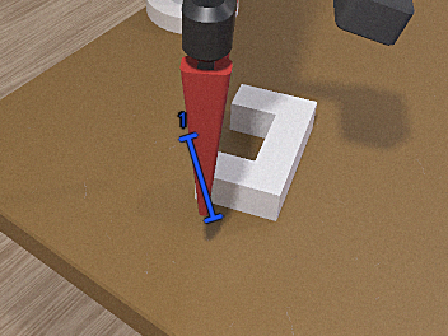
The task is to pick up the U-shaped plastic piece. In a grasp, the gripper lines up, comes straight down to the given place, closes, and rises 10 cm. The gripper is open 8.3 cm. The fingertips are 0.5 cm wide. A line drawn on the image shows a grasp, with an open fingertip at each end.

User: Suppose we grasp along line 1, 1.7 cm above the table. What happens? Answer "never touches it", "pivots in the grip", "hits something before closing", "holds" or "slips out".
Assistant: slips out
